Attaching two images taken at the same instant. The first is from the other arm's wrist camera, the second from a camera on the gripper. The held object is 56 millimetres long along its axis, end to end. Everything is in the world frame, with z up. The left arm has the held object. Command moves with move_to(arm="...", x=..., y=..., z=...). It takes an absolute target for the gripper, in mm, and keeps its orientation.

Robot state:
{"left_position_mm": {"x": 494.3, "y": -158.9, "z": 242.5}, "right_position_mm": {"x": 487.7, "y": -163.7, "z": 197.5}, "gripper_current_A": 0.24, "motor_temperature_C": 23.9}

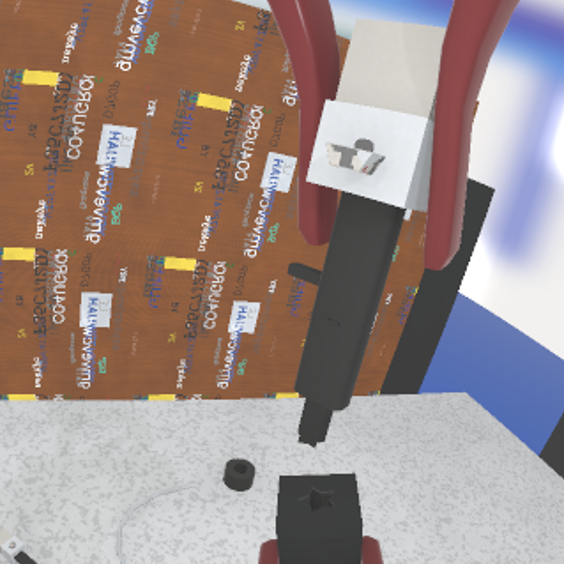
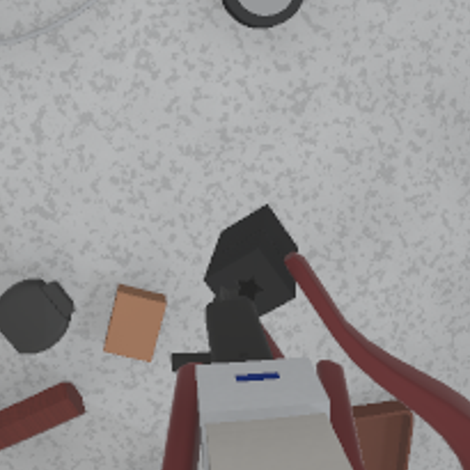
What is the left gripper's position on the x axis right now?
494.3 mm

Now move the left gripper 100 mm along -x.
move_to(arm="left", x=394.3, y=-158.9, z=242.5)
